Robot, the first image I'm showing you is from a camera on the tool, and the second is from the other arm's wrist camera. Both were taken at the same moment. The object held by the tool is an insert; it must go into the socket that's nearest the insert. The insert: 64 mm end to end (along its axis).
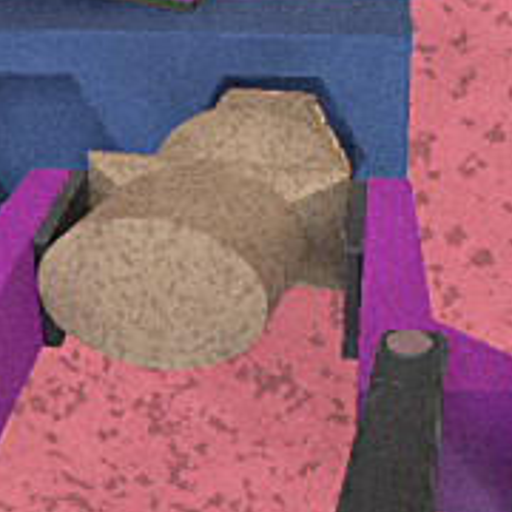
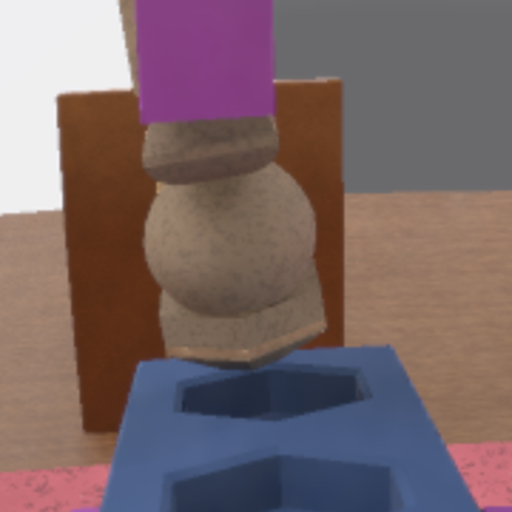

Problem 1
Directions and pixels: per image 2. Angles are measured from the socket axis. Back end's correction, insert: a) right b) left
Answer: a
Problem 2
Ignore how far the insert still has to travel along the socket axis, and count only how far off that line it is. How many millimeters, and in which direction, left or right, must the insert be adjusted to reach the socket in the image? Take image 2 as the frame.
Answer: 3 mm, right
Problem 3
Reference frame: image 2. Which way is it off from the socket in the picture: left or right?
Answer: Left
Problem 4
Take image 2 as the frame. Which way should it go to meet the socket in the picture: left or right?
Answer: Right
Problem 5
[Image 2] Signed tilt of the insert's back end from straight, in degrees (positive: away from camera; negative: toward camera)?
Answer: -9°
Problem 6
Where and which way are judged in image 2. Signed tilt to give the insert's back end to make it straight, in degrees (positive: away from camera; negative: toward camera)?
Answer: +9°
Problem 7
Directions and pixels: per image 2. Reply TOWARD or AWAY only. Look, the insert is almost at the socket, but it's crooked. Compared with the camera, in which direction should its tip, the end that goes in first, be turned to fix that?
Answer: TOWARD
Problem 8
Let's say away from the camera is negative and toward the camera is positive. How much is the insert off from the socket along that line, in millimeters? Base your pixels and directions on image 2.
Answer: -2 mm
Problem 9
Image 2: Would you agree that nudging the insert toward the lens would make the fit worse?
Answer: No
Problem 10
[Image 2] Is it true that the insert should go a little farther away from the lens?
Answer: No
